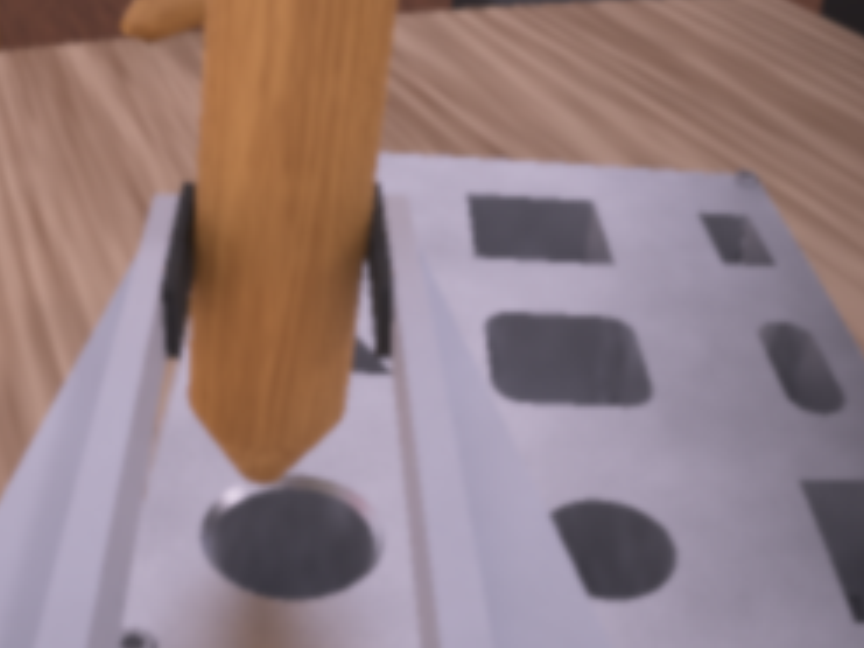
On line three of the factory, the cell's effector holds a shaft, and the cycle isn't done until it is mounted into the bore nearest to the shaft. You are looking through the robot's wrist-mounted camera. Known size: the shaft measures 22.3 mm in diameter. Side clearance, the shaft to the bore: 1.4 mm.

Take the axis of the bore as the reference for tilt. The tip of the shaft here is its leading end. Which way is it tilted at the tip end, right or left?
left
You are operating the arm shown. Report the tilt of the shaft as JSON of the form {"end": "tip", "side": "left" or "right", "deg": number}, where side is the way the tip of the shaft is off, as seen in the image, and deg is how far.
{"end": "tip", "side": "left", "deg": 3}
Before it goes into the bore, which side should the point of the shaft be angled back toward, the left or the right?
It should be angled back toward the right.
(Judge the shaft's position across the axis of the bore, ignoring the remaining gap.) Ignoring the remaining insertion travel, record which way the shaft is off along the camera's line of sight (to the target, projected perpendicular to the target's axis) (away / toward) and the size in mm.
Away, 2 mm
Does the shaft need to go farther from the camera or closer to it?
Closer to the camera, by 2 mm.
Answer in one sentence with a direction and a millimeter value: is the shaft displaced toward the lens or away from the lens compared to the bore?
It is displaced 2 mm away from the lens.
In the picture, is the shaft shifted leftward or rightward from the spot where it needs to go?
It's shifted leftward.
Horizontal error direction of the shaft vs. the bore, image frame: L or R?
L
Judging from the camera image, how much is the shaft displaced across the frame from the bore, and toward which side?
5 mm toward the left
